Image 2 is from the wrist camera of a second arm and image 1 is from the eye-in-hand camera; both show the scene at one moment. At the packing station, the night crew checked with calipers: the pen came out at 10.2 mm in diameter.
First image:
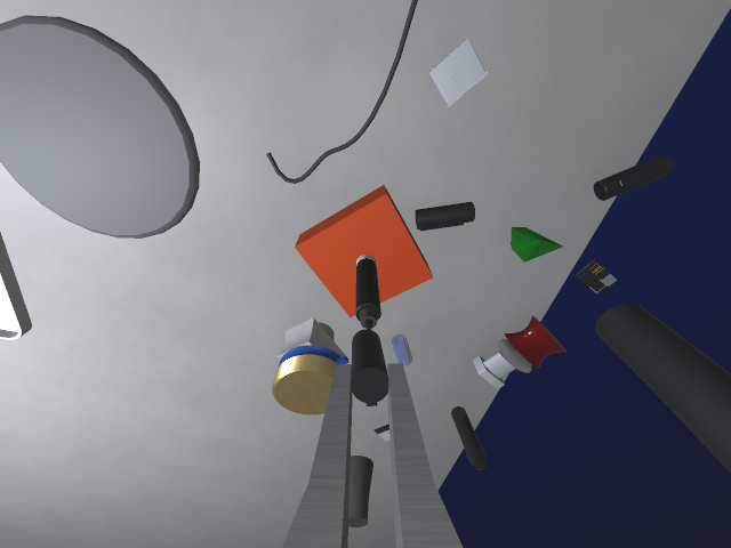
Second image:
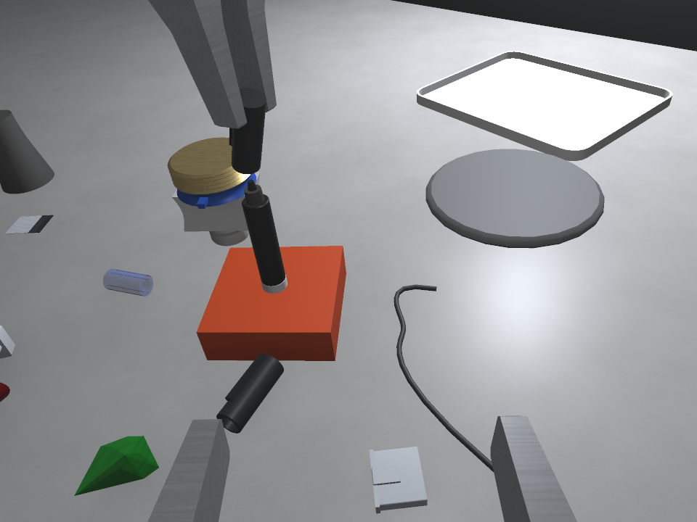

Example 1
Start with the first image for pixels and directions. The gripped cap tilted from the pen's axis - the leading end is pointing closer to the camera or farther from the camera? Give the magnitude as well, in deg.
20° farther

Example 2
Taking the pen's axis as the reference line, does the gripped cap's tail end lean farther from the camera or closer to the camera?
Closer

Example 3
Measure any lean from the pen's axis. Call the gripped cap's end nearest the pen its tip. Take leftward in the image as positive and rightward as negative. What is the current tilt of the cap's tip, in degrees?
2°

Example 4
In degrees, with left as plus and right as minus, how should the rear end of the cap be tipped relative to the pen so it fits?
+2°

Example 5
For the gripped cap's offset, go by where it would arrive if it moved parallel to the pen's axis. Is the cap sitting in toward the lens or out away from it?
out

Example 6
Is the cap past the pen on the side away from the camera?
Yes
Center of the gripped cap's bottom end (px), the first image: [366, 342]
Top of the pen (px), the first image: [369, 328]
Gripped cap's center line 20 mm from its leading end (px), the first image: [367, 359]
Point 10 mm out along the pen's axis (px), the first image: [369, 341]
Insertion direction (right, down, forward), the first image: [-0.02, -0.51, 0.86]
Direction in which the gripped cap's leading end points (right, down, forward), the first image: [-0.04, -0.17, 0.98]
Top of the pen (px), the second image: [250, 181]
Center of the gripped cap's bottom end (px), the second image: [246, 164]
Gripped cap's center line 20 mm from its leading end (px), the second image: [247, 135]
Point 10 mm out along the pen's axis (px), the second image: [246, 164]
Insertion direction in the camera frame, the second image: [0.08, 0.77, 0.63]
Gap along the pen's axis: 8 mm
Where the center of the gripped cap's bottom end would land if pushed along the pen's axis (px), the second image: [249, 178]
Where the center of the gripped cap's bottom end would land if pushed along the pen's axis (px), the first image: [365, 331]

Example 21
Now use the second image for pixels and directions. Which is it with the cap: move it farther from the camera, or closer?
Move it closer to the camera, 3 mm.
